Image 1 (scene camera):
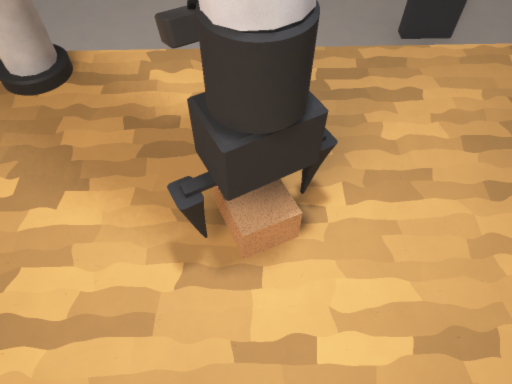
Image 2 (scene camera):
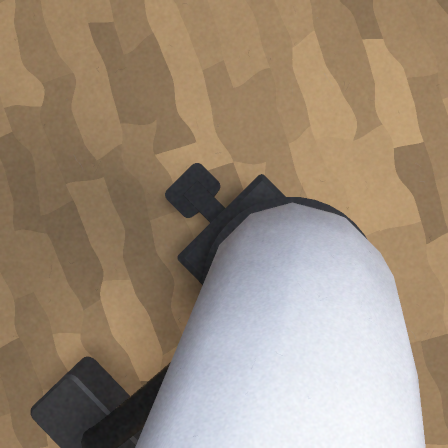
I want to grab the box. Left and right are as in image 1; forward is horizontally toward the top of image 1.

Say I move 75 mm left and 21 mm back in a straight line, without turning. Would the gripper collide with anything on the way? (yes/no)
yes
